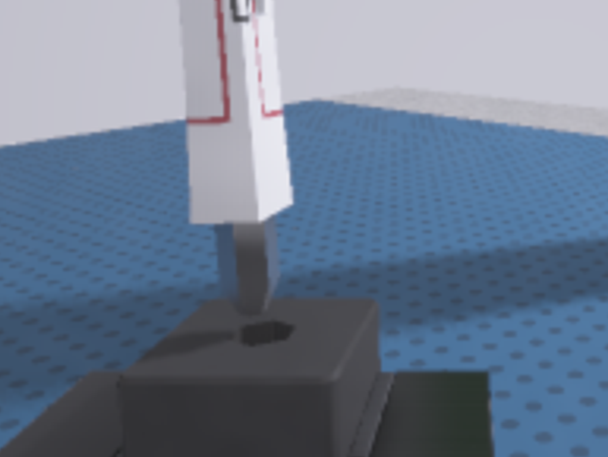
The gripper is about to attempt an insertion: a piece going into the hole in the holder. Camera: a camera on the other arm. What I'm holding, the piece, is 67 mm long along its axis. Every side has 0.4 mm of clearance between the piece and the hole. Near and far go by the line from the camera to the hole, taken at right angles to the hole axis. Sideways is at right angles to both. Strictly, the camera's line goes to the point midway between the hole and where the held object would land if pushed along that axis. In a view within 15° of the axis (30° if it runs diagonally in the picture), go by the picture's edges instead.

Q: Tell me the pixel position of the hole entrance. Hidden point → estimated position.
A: (262, 332)
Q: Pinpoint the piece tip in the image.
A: (252, 312)
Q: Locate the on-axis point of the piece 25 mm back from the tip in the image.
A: (231, 49)
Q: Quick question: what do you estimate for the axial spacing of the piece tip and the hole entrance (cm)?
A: 0.18 cm
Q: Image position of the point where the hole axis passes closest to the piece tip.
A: (262, 314)
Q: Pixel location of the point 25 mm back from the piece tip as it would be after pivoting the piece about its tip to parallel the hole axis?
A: (239, 49)
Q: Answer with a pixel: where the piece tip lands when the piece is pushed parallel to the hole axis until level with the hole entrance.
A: (253, 329)
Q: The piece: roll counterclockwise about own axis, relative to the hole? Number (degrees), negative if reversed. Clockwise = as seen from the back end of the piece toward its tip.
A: -2.4
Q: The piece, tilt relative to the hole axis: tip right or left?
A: Right
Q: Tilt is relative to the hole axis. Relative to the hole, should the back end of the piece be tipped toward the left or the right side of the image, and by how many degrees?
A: Toward the right side, 1.7 degrees
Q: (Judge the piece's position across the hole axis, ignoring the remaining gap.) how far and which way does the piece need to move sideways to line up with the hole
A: 0.8 mm right
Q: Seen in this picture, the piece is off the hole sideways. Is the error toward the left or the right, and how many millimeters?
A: Toward the left, 0.8 mm
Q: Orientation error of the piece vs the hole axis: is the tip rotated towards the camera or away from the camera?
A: Towards
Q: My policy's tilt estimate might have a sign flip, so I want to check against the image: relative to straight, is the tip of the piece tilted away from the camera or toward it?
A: The tip is tilted toward the camera.
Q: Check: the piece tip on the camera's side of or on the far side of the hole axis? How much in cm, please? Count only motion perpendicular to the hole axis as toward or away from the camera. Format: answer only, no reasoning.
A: Far side, 0.11 cm
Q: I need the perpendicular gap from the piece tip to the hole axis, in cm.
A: 0.13 cm
